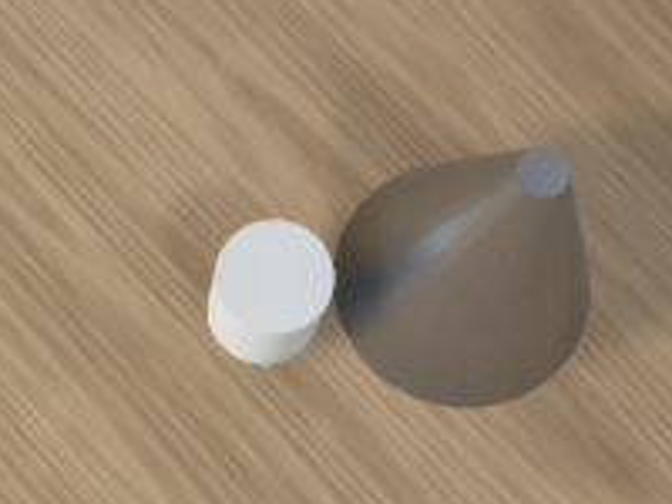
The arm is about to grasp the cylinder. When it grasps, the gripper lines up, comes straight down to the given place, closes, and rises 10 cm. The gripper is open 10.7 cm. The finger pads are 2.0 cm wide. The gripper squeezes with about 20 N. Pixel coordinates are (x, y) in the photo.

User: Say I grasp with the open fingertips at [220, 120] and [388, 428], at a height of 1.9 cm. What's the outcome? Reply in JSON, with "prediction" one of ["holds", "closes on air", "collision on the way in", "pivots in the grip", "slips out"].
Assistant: {"prediction": "holds"}
